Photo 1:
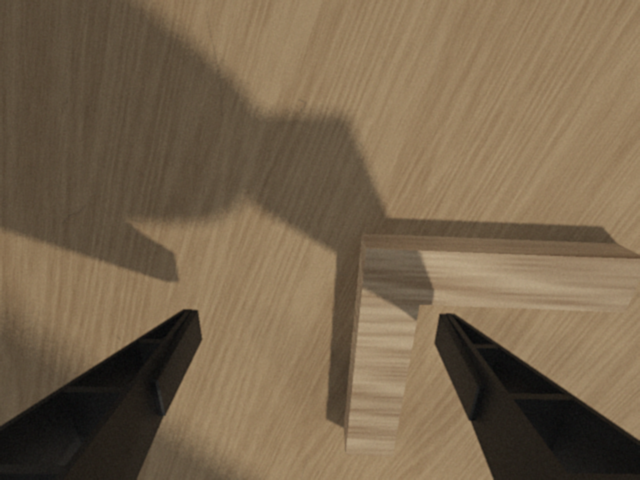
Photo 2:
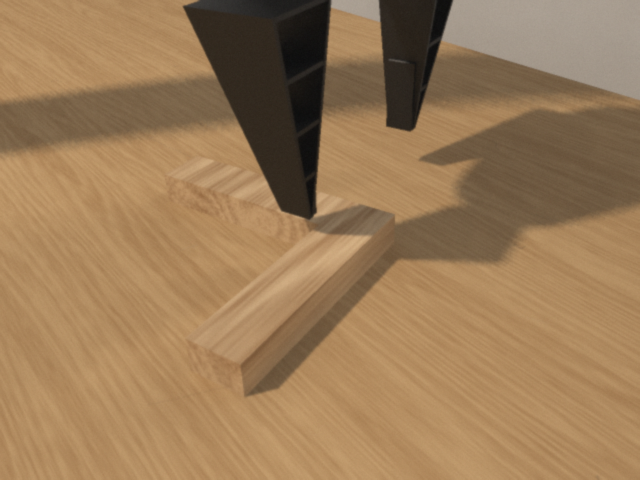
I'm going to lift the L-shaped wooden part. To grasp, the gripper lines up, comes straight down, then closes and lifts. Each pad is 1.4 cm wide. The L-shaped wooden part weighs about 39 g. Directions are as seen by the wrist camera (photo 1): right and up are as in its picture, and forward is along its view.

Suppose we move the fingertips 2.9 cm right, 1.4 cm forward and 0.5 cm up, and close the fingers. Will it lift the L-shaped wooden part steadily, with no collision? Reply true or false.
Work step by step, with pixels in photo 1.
Open fingertips: (282, 304) and (495, 308)
Their height above the table: 0.8 cm
Way in: a finger hits the L-shaped wooden part at (505, 307).
Answer: false

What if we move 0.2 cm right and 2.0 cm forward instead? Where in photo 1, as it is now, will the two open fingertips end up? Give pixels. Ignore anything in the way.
(221, 313) and (425, 316)

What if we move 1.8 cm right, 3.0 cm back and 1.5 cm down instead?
(229, 401) and (535, 406)

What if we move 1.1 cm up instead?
(200, 295) and (436, 298)

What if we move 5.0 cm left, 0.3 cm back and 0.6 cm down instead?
(61, 343) and (303, 347)

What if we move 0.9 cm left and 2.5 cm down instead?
(176, 390) and (412, 393)
